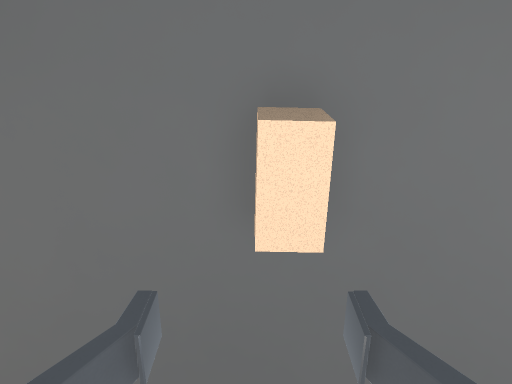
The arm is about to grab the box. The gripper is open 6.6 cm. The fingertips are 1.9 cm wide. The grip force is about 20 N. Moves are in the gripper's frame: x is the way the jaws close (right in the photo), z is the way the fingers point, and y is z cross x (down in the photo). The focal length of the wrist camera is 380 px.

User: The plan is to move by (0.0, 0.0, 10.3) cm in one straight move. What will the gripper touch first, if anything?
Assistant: Nothing
